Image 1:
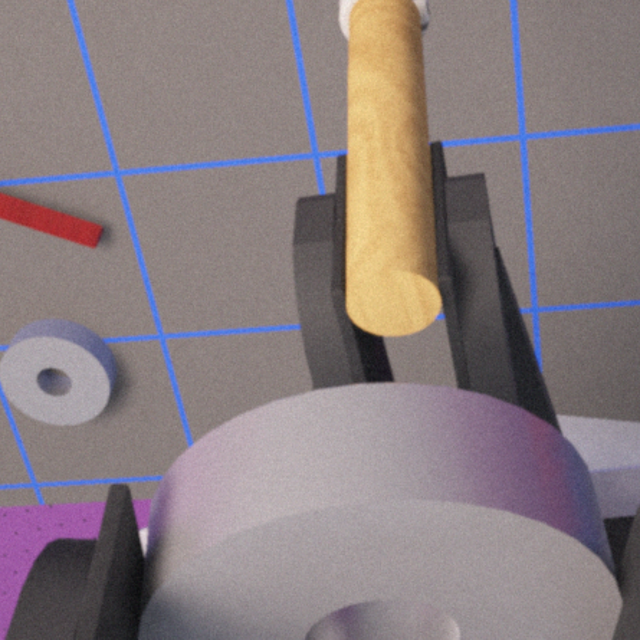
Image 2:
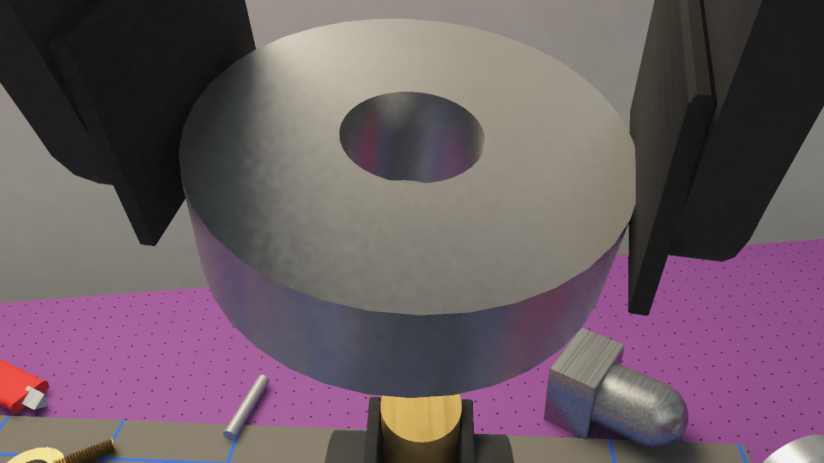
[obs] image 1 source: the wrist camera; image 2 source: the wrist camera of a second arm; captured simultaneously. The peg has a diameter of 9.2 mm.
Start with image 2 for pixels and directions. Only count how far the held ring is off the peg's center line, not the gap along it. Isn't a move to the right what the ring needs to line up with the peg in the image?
Yes
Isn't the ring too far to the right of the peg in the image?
No
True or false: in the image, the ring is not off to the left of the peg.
False
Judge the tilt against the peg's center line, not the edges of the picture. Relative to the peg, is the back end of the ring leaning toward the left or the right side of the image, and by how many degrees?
Toward the right side, 3 degrees
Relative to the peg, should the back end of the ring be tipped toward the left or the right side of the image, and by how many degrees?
Toward the left side, 3 degrees
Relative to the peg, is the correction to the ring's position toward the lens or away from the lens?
Toward the lens
